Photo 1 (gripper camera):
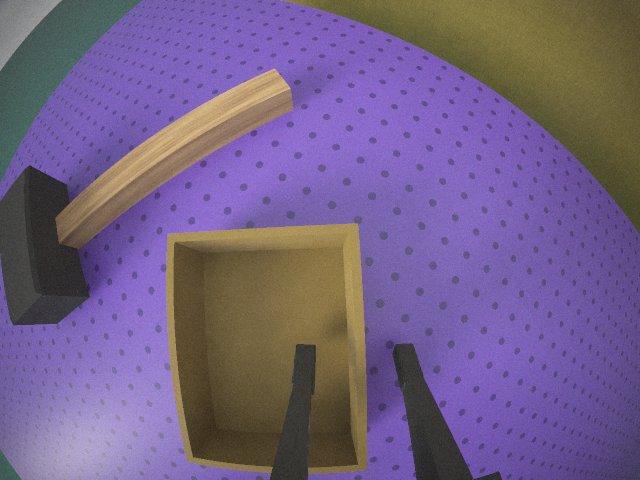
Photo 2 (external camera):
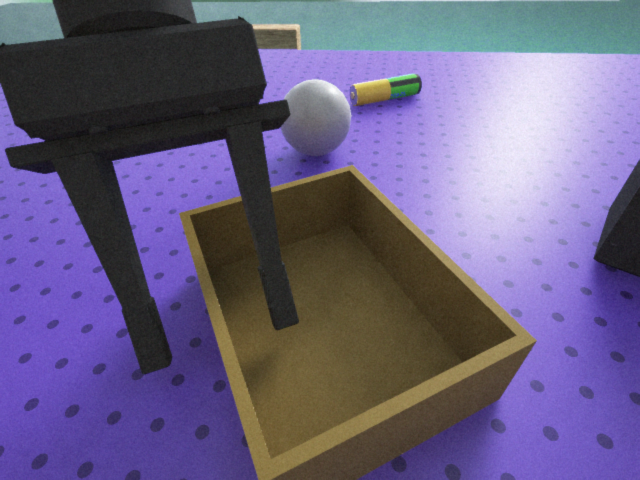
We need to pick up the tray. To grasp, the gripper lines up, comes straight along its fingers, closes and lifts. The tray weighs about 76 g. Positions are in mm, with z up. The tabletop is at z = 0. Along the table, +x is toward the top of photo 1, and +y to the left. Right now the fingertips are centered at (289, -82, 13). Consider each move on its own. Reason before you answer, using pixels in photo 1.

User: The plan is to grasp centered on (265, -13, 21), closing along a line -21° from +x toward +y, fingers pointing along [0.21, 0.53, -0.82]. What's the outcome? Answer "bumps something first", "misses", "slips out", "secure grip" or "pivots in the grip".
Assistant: Open fingertips: (206, 422) and (227, 361)
Their height above the table: 21 mm
Way in: a finger hits the tray at (220, 461).
Answer: bumps something first

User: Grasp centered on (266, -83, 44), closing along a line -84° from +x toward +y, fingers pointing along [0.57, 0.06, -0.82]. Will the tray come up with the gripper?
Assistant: Open fingertips: (317, 423) and (411, 409)
Their height above the table: 44 mm
Way in: clear.
Between the pads: nothing. They close 5 mm short of it.
Answer: No

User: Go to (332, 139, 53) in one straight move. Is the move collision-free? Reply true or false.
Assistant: Path of the gripper's tip: (355, 350) to (10, 249)
Height above the table: 13 mm to 53 mm
After 18 mm, a finger hits the tray at (365, 389).
Answer: false

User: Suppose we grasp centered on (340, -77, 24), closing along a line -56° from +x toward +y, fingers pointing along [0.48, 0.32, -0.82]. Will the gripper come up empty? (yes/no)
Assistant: Open fingertips: (312, 270) and (380, 223)
Their height above the table: 24 mm
Way in: clear.
The fingers overlap it by 19 mm from their tips.
Width at the pads: 14 mm
Once gripped, the pads press on it head-on.
Weight: about 76 g
Center of mass: (270, 351)
The pads can hold that.
Answer: no

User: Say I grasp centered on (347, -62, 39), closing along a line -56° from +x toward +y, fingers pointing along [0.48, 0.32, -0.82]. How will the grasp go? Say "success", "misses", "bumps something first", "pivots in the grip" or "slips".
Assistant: Open fingertips: (273, 249) and (351, 198)
Their height above the table: 39 mm
Way in: clear.
The fingers overlap it by 1 mm from their tips.
They meet a corner or a slope.
That's too steep for friction to hold.
Answer: slips
